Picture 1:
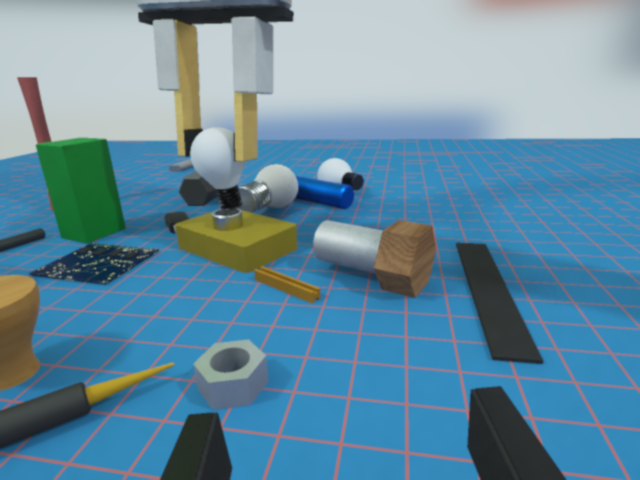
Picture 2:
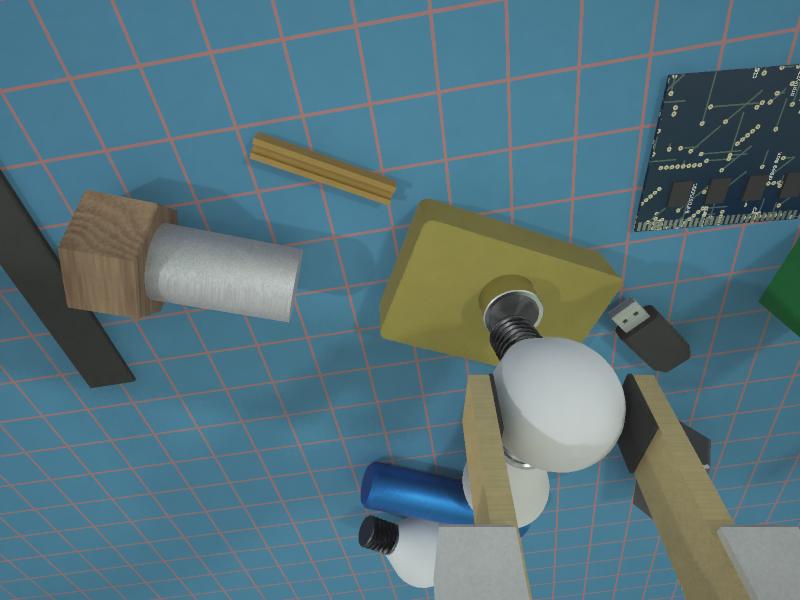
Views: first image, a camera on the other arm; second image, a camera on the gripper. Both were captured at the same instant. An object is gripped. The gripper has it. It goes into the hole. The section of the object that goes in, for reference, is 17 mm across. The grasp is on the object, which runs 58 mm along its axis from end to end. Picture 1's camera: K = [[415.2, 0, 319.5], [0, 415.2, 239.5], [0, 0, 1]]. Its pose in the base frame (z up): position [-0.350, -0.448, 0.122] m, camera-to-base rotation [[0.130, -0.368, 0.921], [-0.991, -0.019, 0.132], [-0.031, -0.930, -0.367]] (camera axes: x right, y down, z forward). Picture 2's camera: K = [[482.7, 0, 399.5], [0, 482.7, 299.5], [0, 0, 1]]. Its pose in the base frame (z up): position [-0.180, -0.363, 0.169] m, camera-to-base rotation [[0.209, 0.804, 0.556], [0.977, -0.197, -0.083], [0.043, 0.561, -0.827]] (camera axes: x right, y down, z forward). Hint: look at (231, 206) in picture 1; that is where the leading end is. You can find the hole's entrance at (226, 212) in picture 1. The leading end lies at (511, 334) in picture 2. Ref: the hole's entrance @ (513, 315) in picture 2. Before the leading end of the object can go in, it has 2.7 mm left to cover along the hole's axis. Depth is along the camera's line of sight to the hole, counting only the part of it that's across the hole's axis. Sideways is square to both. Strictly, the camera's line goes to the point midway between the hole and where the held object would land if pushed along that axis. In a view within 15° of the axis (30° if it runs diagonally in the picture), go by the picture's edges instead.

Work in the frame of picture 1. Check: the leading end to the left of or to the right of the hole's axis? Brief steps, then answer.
Leading end at (231, 206), hole at (226, 212)
Gap along the axis ≈ 2.7 mm
Pushed straight in, it lands at (232, 209)
Its miss has a component of 5.5 px right
Scale that way ≈ 1.38 px/mm
Offset = 5.5 / 1.38 = 4.0 mm
So: right
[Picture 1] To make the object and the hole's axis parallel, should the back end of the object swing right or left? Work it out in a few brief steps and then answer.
Leading end at (231, 206)
50 mm back along its center line: (214, 140)
If it were straight, that would be at (223, 138)
The difference has a component of 9.1 px left
At about 1.47 px/mm, that's 9.1 / 1.47 = 6.2 mm
Its back end leans asin(6.2 / 50) = 7° that way, so its leading end points right
So: right
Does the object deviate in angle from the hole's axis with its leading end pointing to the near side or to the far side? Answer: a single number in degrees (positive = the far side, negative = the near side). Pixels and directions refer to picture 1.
4
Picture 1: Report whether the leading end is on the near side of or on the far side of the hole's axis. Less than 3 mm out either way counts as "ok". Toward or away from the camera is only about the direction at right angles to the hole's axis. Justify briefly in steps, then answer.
Picture 1: leading end at (231, 206), hole at (226, 212)
Picture 2: leading end at (511, 334), hole at (513, 315)
Let g be the gap along the axis, d the offset away from picture 1's camera, and s the offset to the right in picture 1
s ≈ 4.0 mm
In picture 1 it looks 3.9 mm out along the axis: 0.96 g + 0.29 d = 3.9
In picture 2 it looks 5.9 mm out along the axis: 0.63 g + 0.77 d + 0.11 s = 5.9
Solving: g = 2.6 mm, d = 5.0 mm
So: far side
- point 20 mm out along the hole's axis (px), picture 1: (223, 185)
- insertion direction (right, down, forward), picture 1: [0.03, 0.93, 0.37]
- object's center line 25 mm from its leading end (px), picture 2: (536, 374)
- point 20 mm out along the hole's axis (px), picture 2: (528, 352)
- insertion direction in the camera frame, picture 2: [-0.04, -0.56, 0.83]
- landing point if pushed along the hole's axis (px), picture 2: (509, 329)
